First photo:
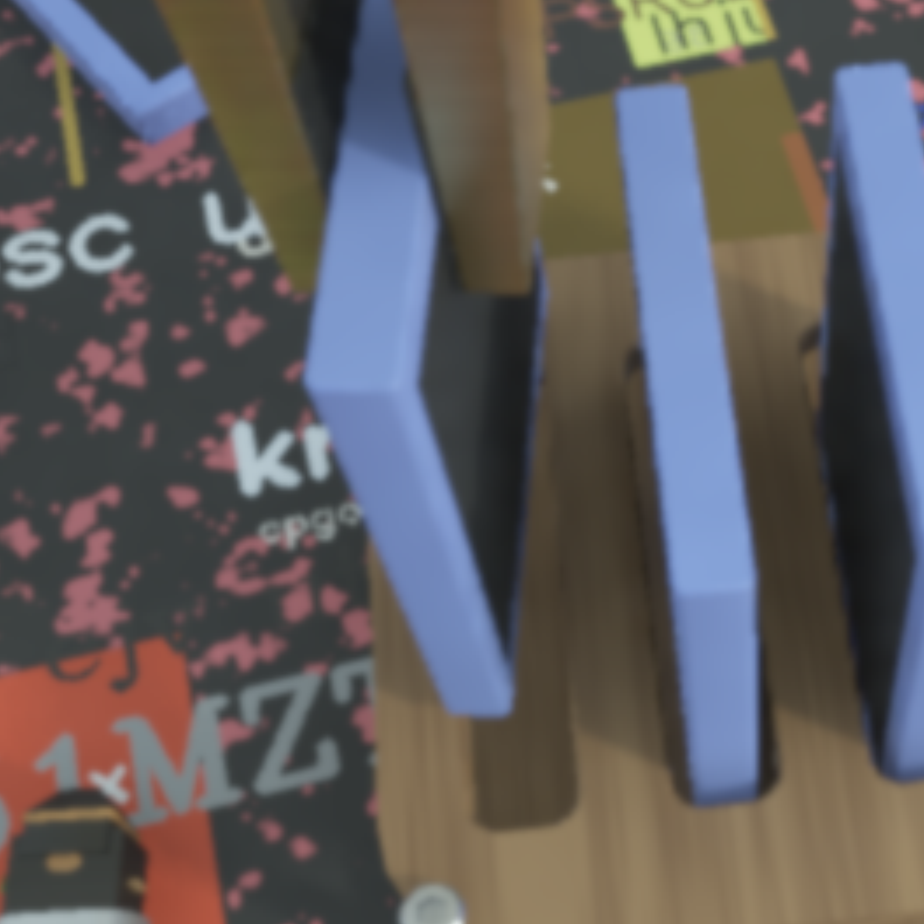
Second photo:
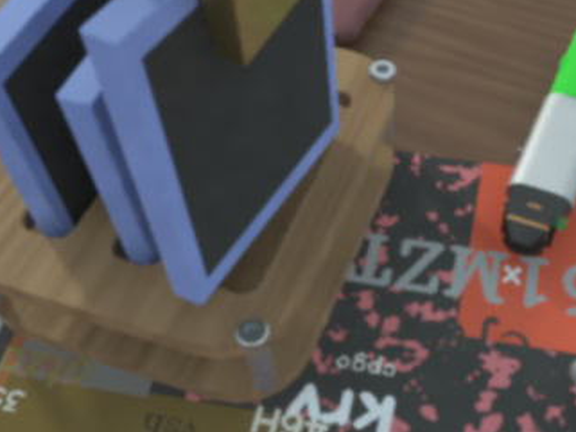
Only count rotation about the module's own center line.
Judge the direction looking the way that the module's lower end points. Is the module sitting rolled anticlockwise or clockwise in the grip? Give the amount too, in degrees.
0°
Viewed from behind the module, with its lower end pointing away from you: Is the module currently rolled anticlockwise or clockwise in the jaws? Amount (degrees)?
0°
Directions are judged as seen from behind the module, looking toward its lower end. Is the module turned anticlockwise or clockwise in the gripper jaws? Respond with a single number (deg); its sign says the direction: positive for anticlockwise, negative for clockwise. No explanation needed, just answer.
0
